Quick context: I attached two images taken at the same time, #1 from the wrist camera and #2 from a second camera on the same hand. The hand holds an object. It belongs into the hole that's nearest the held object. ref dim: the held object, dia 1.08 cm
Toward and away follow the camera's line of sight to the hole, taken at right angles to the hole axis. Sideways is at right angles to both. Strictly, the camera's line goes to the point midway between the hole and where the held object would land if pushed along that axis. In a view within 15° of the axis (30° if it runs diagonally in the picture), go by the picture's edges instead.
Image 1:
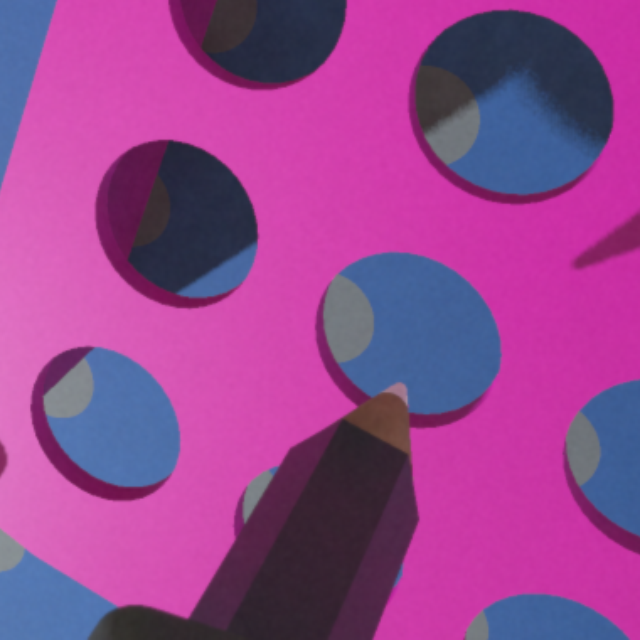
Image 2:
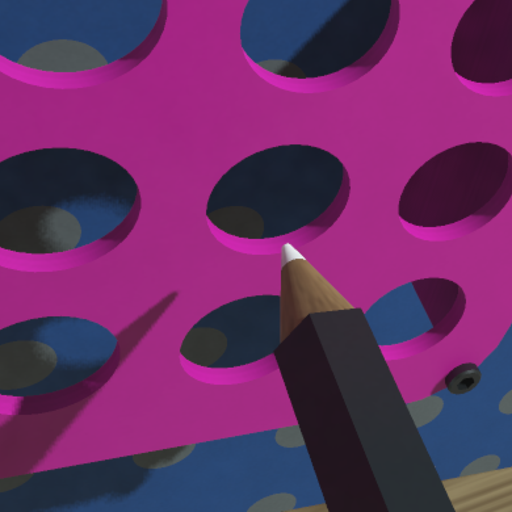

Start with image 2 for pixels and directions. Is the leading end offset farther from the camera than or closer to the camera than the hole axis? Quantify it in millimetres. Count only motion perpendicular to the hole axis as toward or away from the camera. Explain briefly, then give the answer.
Image 2: leading end at [286, 247], hole at [280, 201]
Image 1: leading end at [400, 388], hole at [405, 341]
Let g be the gap along the axis, d the offset away from image 2's camera, and s the offset to the right in image 2
s ≈ -1.2 mm
In image 2 it looks 5.0 mm out along the axis: 0.7 g + 0.72 d + 0.01 s = 5.0
In image 1 it looks 3.8 mm out along the axis: 0.46 g - 0.78 d + 0.42 s = 3.8
Solving: g = 8.0 mm, d = -0.8 mm
=> 0.8 mm closer
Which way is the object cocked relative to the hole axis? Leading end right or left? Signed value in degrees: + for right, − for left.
-1
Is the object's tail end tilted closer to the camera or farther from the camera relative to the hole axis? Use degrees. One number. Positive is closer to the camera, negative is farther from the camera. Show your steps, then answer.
Leading end at [286, 247]
30 mm back along its center line: [376, 468]
If it were straight, that would be at [372, 478]
The difference has a component of 6.7 px closer to the camera
At about 5.58 px/mm, that's 6.7 / 5.58 = 1.2 mm
Its tail end leans asin(1.2 / 30) = 2° that way, so its leading end points farther from the camera
=> 2
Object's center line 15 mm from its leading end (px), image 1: [353, 483]
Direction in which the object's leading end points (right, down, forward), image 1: [0.40, -0.23, 0.89]
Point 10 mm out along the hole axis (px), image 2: [302, 259]
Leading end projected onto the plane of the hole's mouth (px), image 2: [269, 201]
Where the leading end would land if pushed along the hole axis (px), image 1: [419, 349]
